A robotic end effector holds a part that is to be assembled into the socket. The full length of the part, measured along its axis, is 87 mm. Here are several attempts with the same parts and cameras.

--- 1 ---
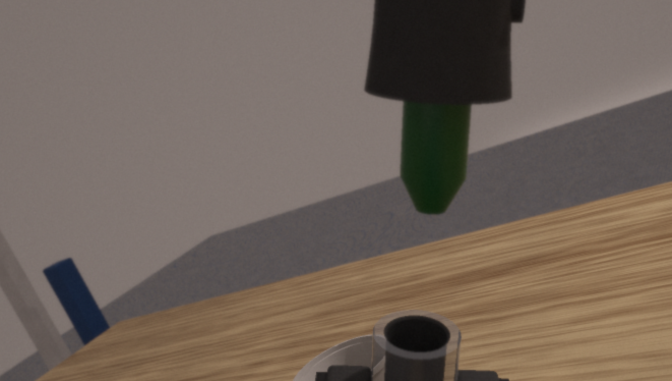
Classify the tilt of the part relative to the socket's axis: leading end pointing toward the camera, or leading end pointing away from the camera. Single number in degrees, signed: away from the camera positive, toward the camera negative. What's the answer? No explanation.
-5
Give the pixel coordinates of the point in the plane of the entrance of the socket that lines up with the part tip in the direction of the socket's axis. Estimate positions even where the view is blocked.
[421, 339]

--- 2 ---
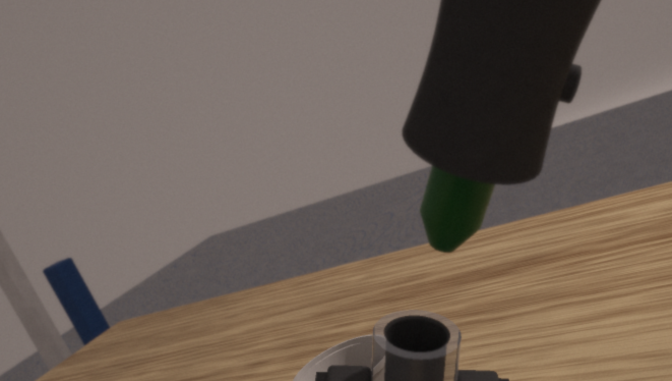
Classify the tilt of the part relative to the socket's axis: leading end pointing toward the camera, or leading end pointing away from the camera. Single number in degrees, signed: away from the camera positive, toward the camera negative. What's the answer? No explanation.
8
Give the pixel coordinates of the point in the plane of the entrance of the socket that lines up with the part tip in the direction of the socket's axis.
[435, 329]

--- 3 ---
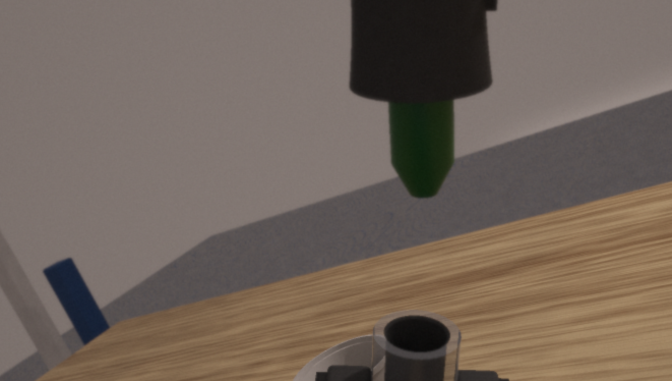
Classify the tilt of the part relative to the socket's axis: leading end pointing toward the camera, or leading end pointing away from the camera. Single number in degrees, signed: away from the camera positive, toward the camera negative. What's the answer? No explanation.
2
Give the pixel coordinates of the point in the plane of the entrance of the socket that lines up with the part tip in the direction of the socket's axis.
[415, 320]

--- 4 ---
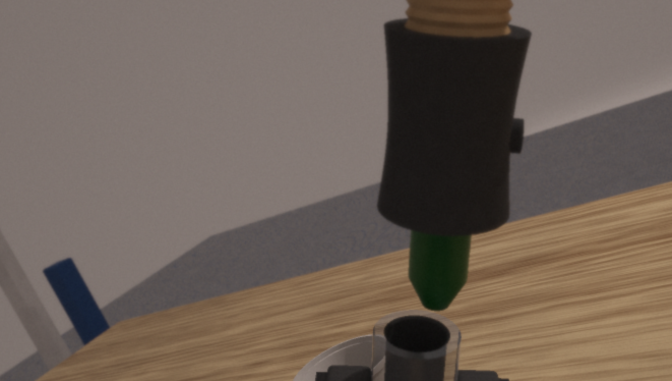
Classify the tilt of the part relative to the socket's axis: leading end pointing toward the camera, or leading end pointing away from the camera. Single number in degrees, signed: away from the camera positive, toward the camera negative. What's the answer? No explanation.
0
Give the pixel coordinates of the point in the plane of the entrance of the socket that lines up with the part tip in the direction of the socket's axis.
[433, 322]

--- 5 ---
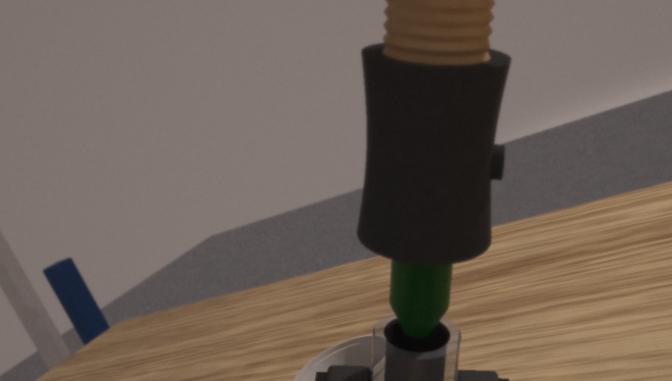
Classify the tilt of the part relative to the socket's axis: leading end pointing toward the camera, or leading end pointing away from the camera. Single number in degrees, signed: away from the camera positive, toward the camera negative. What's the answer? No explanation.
0
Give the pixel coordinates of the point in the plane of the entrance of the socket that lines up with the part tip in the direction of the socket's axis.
[417, 332]

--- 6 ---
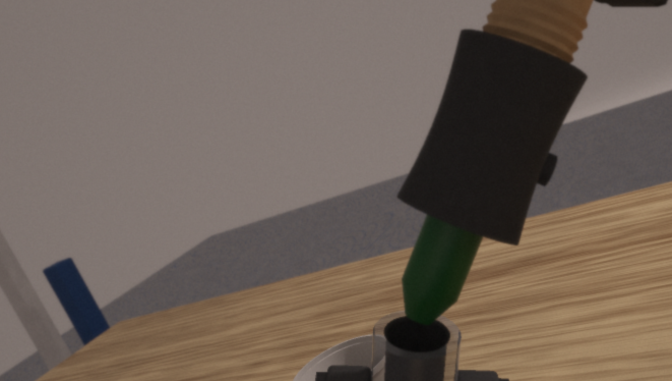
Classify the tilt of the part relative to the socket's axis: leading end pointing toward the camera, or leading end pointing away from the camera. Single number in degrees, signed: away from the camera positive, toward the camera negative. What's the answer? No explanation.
-17
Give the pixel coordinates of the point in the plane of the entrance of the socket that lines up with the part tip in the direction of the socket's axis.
[416, 333]

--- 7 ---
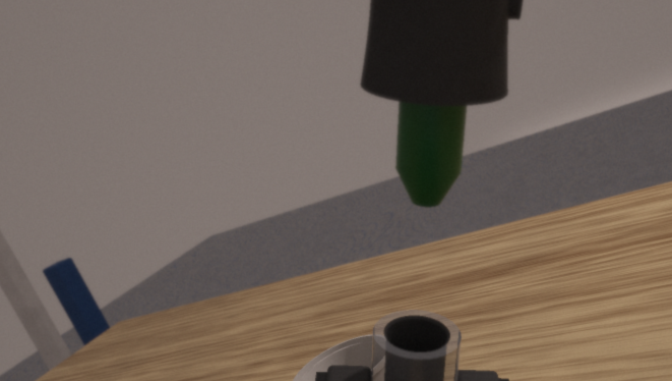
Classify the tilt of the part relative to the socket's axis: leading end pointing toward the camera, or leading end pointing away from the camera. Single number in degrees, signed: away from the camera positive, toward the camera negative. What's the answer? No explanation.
0
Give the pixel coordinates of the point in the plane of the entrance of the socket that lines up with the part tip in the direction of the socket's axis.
[417, 333]

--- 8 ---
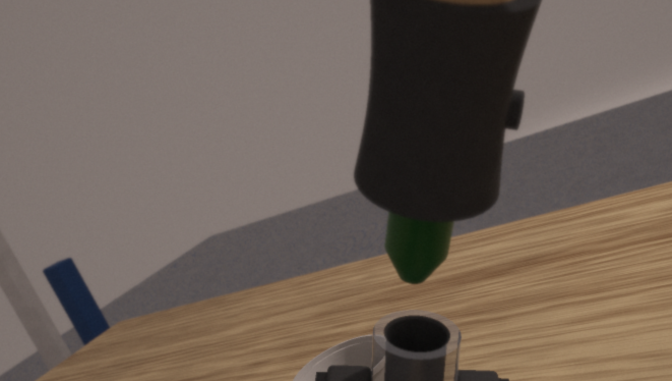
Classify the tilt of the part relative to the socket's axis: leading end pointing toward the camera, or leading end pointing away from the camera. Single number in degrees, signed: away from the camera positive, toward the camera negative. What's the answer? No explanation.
11
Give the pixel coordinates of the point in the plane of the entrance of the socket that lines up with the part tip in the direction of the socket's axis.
[408, 337]
